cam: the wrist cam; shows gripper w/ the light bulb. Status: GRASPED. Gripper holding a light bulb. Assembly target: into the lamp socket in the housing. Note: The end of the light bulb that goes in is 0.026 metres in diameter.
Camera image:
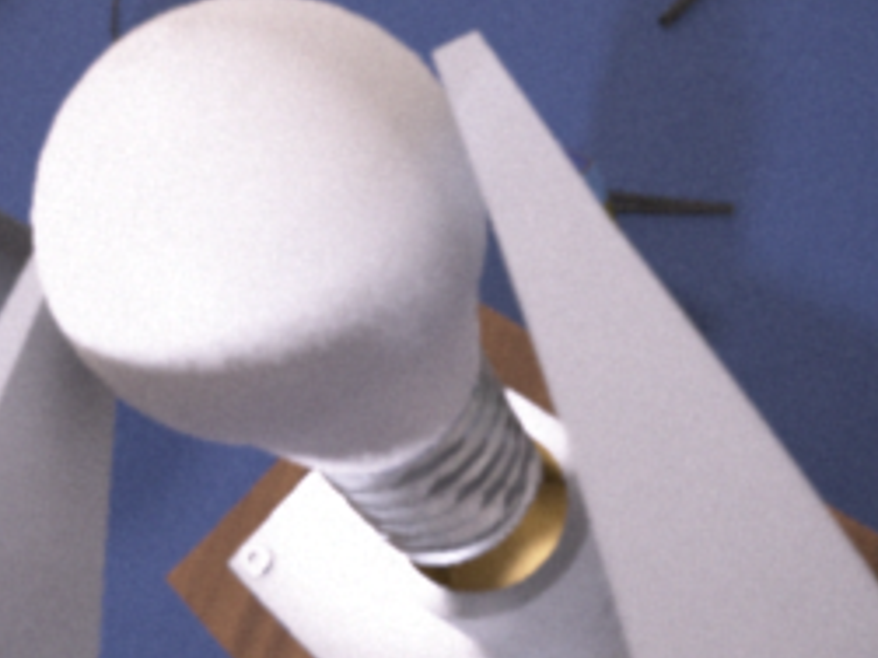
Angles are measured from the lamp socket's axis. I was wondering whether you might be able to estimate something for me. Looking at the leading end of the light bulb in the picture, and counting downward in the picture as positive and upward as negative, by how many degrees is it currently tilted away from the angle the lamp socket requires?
+10°
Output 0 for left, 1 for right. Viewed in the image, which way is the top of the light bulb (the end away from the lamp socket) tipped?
0
